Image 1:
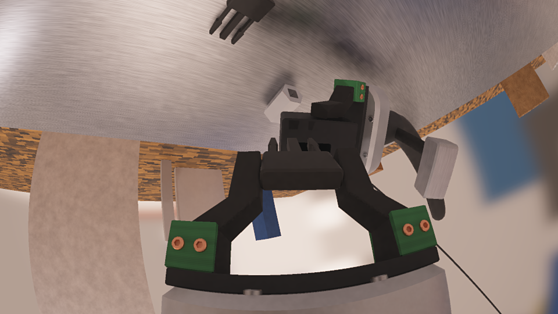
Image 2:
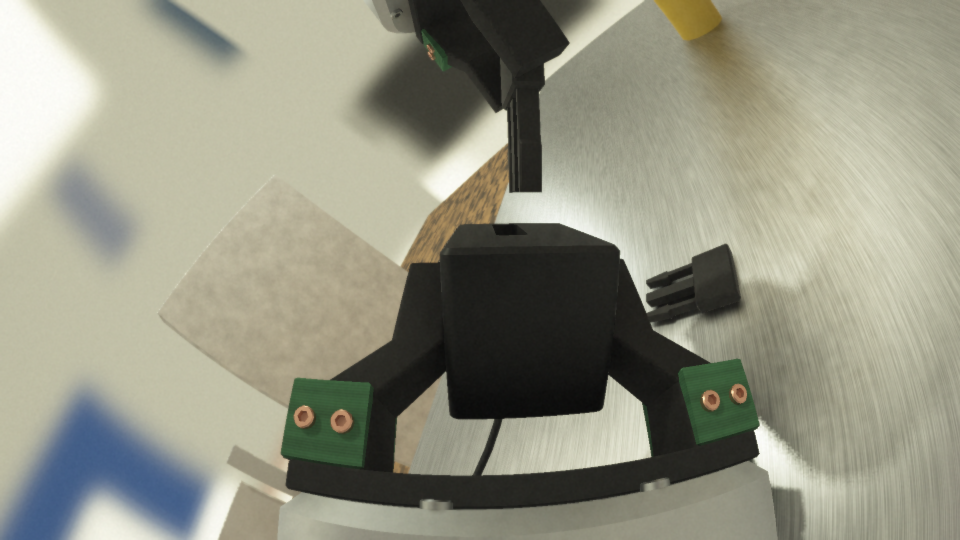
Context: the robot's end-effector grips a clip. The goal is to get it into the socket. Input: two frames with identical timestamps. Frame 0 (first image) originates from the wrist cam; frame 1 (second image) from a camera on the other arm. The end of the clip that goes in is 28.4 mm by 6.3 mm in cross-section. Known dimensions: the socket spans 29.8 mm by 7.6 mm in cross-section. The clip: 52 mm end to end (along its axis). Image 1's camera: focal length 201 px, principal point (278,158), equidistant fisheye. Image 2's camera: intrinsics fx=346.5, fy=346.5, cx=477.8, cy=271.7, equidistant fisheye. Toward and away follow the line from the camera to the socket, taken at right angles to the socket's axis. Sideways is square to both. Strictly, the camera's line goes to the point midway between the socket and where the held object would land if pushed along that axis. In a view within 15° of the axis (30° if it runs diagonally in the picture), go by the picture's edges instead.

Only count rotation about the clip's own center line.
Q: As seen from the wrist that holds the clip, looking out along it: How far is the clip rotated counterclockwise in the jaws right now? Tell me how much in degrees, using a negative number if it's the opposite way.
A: -2.3
